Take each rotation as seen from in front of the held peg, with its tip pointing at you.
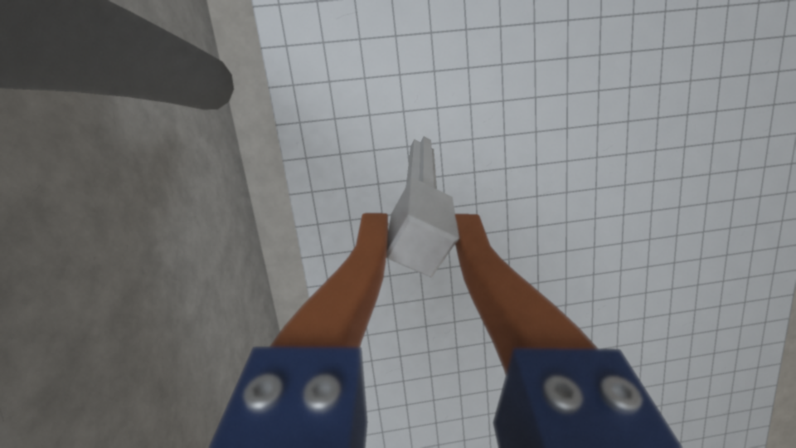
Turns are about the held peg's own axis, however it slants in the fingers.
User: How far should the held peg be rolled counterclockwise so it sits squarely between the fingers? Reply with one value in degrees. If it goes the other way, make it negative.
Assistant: -26
